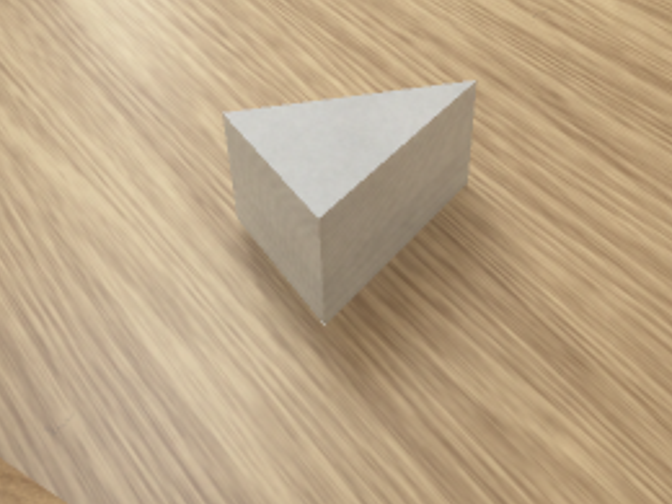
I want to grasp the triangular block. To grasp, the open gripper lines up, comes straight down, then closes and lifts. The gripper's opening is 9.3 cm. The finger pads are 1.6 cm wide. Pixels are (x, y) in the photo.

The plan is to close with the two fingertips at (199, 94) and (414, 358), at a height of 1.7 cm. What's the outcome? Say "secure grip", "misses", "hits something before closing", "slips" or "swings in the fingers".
secure grip
